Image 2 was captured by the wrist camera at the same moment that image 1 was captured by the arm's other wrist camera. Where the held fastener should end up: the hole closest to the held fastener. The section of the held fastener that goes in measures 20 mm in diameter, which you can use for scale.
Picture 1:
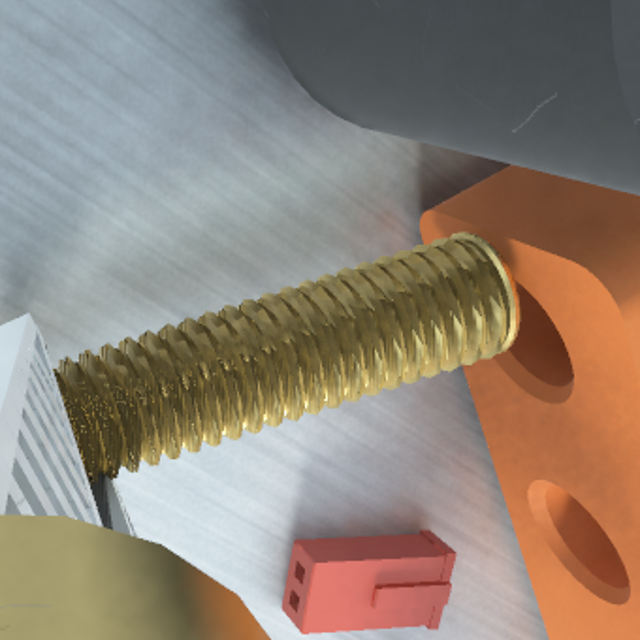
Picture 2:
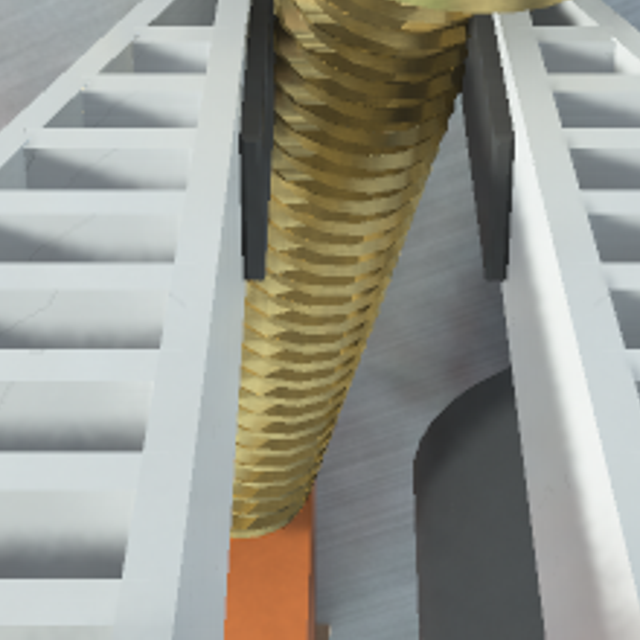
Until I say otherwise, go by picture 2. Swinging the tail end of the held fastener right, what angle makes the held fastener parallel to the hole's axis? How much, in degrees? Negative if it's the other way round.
-12
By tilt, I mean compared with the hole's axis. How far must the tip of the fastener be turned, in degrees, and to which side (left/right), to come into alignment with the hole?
12 degrees, right
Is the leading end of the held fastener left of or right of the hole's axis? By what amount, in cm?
Right, 1.0 cm
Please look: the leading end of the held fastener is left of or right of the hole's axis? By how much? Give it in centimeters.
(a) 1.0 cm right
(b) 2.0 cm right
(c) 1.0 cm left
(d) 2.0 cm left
a
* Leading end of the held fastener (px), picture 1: (482, 292)
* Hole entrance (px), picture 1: (517, 335)
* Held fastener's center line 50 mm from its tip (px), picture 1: (178, 389)
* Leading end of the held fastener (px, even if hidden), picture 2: (233, 470)
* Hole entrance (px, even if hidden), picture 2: (154, 487)
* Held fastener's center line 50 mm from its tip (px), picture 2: (319, 197)
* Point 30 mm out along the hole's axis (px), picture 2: (137, 335)
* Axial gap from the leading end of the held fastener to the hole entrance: 0.3 cm
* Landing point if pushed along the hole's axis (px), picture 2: (234, 485)
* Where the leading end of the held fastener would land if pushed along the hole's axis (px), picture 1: (500, 282)
